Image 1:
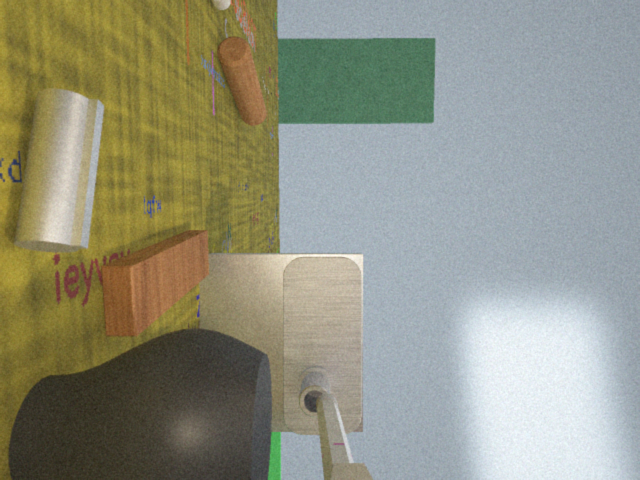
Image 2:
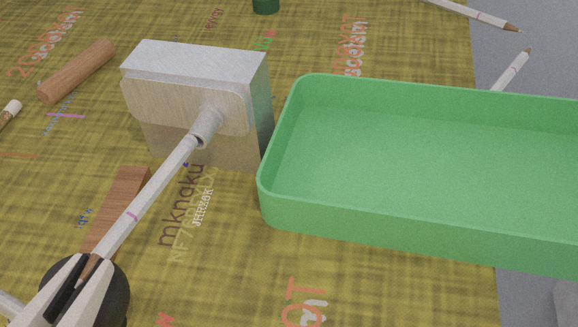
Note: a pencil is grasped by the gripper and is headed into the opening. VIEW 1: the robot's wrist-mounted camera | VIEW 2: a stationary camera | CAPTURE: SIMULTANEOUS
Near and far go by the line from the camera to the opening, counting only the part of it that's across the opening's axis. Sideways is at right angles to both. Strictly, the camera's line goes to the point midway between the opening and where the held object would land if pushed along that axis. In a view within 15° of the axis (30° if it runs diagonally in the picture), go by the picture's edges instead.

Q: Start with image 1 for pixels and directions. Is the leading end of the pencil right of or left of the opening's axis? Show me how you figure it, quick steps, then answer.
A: Leading end at (326, 403), opening at (314, 401)
Gap along the axis ≈ 3.2 mm
Pushed straight in, it lands at (326, 401)
Its miss has a component of 11.7 px right
Scale that way ≈ 2.33 px/mm
Offset = 11.7 / 2.33 = 5.0 mm
Final answer: right
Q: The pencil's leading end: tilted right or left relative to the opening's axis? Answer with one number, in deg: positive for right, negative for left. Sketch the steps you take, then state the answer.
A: Leading end at (326, 403)
50 mm back along its center line: (334, 442)
If it were straight, that would be at (326, 457)
The difference has a component of 6.7 px right
At about 3.15 px/mm, that's 6.7 / 3.15 = 2.1 mm
Its tail end leans asin(2.1 / 50) = 2° that way, so its leading end points left
Final answer: -2
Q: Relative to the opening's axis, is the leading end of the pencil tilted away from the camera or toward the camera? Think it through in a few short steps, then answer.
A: If it were straight, the pencil would be seen about 19° from end-on
It's seen about 14° from end-on
Its tail end leans 19 - 14 = 5° toward the camera, so its leading end points away from the camera
Final answer: away
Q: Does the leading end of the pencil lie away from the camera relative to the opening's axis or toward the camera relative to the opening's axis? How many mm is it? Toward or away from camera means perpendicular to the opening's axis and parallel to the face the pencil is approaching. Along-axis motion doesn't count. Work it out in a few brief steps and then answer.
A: Image 1: leading end at (326, 403), opening at (314, 401)
Image 2: leading end at (192, 139), opening at (196, 141)
Let g be the gap along the axis, d the offset away from image 1's camera, and s the offset to the right in image 1
s ≈ 5.0 mm
In image 1 it looks 0.6 mm out along the axis: 0.32 g + 0.95 d - 0.03 s = 0.6
In image 2 it looks -0.1 mm out along the axis: 0.79 g - 0.31 d - 0.54 s = -0.1
Solving: g = 3.2 mm, d = -0.3 mm
Final answer: toward, 0.3 mm
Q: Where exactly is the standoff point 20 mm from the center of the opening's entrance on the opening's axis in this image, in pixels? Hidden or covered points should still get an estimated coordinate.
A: (313, 418)
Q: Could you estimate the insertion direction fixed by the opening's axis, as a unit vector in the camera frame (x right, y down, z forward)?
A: [0.01, 0.00, 1.00]
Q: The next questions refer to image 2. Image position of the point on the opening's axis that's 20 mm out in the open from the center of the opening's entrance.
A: (182, 165)
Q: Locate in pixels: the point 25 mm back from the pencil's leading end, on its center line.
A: (169, 167)
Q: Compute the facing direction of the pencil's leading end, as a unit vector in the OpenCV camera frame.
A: [0.37, -0.66, 0.66]
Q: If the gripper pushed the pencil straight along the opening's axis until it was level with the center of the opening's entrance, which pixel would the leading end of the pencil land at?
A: (194, 135)
